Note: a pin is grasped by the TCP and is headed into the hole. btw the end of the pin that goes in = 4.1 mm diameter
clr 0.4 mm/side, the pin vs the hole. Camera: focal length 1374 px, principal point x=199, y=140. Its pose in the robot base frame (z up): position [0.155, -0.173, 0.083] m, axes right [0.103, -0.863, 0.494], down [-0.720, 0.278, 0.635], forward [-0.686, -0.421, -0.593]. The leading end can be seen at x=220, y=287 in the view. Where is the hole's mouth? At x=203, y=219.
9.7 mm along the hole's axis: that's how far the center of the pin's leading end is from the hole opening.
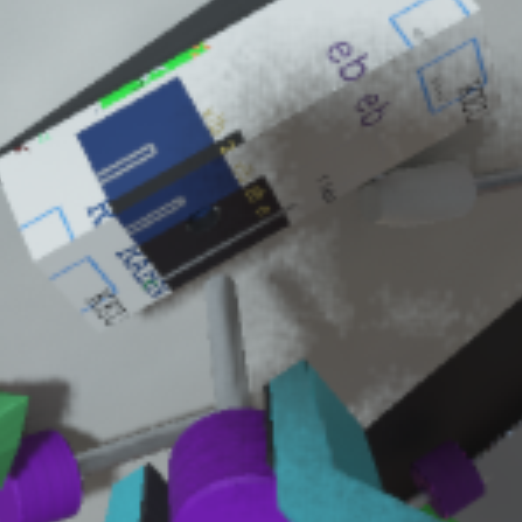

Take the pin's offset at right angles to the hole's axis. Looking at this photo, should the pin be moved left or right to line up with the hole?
It should be moved right.
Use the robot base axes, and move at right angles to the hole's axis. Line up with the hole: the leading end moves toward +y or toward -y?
-y
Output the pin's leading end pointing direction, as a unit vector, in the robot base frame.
[-0.32, -0.46, -0.83]
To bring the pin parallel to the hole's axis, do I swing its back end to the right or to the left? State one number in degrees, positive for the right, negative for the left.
11
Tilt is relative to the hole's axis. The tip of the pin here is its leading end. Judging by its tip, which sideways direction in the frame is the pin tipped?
Right
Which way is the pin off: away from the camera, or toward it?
away
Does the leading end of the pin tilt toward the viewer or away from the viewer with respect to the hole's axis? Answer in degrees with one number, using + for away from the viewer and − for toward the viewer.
30
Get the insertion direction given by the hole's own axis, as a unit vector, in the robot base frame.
[0.06, -0.11, -0.99]
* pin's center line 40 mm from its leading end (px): x=242, y=486
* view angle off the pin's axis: 31°
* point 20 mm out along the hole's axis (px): x=265, y=337
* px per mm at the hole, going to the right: 7.5
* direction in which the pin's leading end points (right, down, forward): [-0.04, -0.42, 0.91]
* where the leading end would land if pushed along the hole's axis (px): x=191, y=232
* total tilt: 32°
